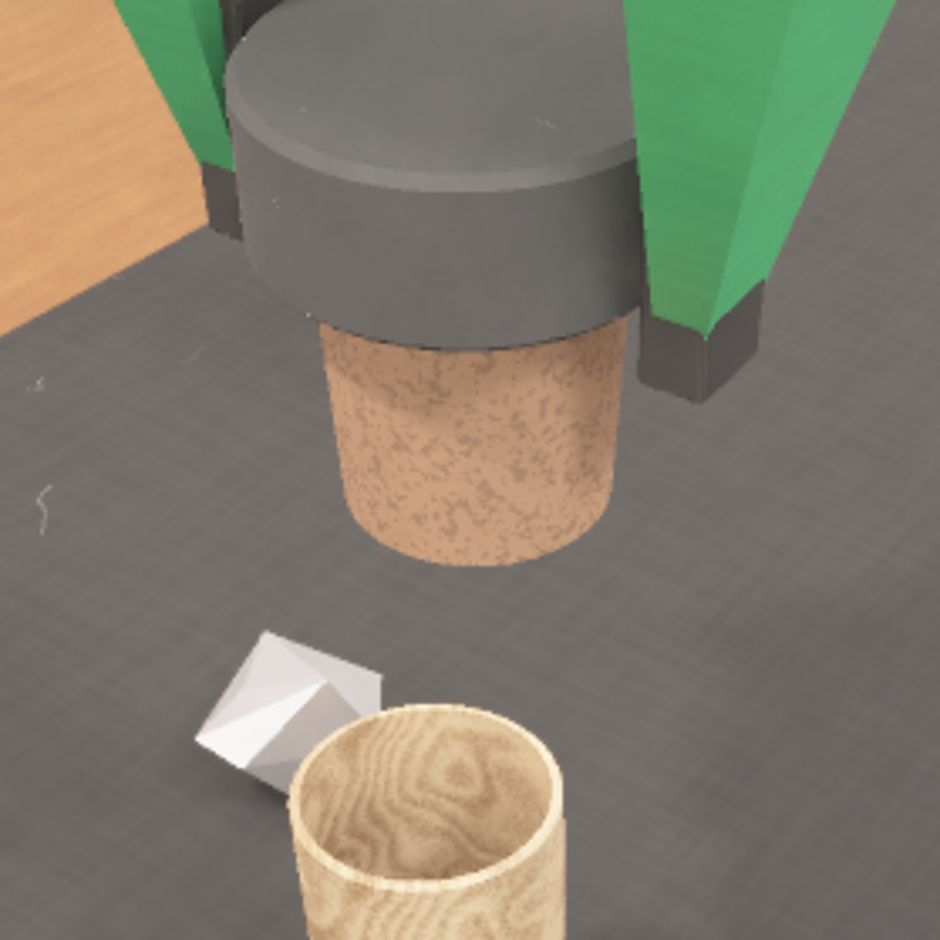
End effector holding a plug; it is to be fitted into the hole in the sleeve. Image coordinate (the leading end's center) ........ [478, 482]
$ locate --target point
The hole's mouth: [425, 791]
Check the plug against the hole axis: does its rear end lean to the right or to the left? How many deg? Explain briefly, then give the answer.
Leading end at [478, 482]
30 mm back along its center line: [470, 199]
If it were straight, that would be at [463, 193]
The difference has a component of 5.9 px to the right
At about 11.1 px/mm, that's 5.9 / 11.1 = 0.5 mm
Its rear end leans asin(0.5 / 30) = 1° that way, so its leading end points to the left
=> 1 degree right

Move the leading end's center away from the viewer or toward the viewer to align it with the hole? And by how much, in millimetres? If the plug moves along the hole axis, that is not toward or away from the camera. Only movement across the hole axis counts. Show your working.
Leading end at [478, 482], hole at [425, 791]
Gap along the axis ≈ 39.9 mm
Pushed straight in, it lands at [492, 775]
Its miss has a component of 11.7 px away from the viewer
Scale that way ≈ 5.73 px/mm
Offset = 11.7 / 5.73 = 2.0 mm
=> 2.0 mm toward

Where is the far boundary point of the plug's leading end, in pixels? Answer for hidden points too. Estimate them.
[471, 405]

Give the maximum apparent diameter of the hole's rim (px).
253

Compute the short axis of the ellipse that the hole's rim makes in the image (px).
171

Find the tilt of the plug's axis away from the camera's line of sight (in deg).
54

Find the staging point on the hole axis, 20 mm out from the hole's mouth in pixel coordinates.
[413, 655]

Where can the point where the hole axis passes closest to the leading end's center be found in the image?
[400, 498]
